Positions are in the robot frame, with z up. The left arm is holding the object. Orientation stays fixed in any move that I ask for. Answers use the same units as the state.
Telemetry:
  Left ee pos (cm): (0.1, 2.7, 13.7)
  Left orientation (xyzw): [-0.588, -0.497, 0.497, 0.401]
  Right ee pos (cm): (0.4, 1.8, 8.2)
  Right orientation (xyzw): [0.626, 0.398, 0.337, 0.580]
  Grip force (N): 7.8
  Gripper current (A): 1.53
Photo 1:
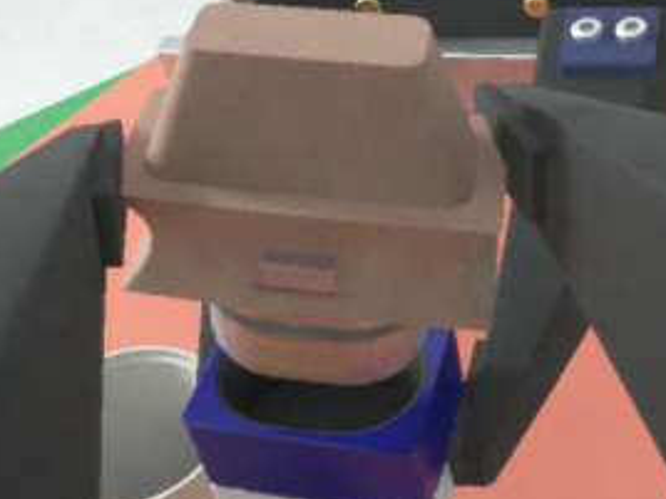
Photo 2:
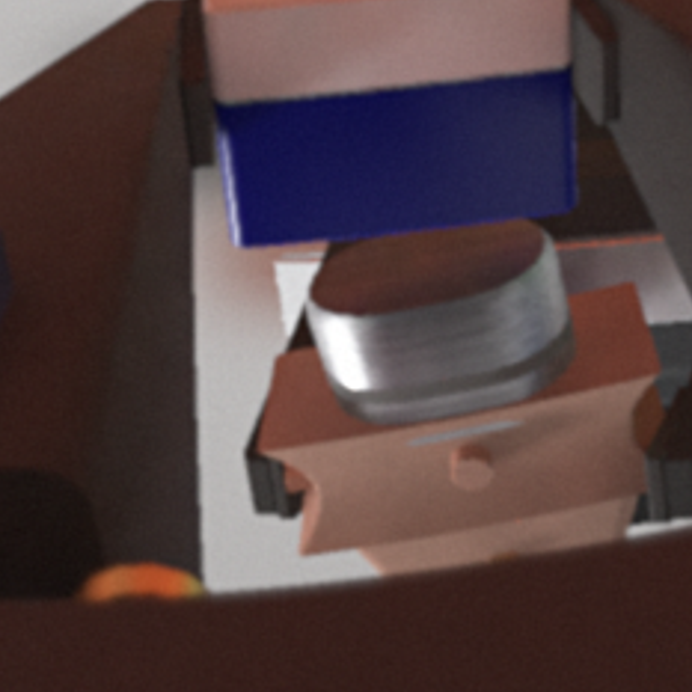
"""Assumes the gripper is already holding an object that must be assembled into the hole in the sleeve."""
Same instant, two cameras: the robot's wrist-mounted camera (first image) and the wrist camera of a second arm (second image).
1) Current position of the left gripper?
(0.1, 2.7, 13.7)

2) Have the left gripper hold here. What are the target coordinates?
(0.1, 2.7, 13.7)
